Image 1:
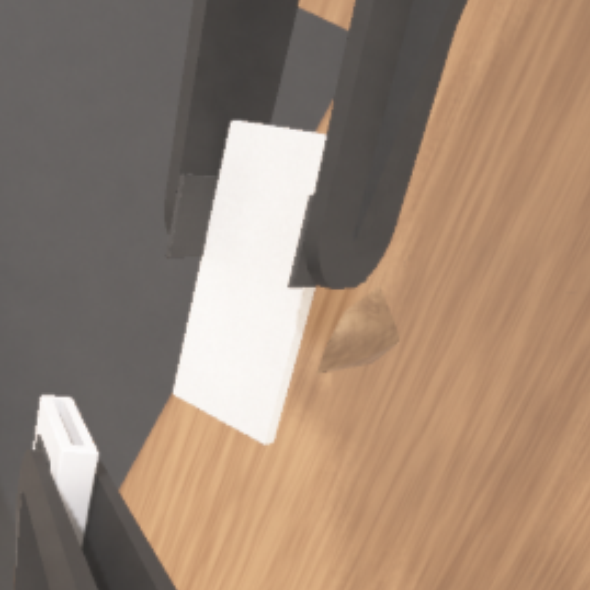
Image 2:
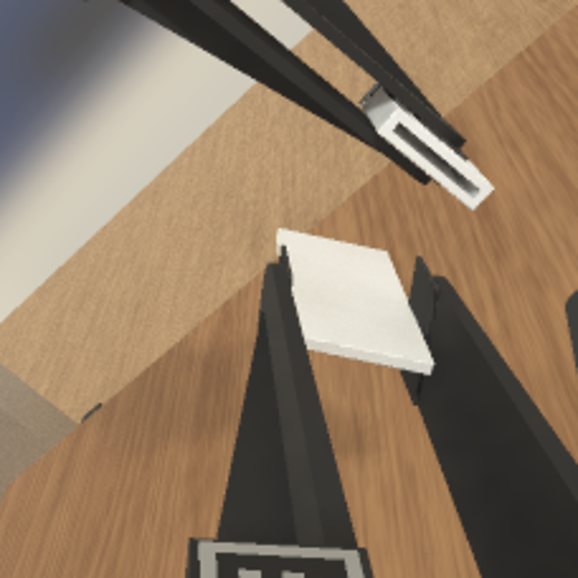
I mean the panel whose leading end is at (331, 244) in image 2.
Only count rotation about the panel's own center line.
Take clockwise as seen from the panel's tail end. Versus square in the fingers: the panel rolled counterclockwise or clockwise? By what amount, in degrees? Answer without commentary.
7° clockwise
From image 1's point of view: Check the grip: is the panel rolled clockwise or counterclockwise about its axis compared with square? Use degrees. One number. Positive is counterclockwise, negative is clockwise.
-7
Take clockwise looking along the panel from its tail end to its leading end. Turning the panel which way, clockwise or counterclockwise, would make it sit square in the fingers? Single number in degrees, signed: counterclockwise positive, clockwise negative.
7
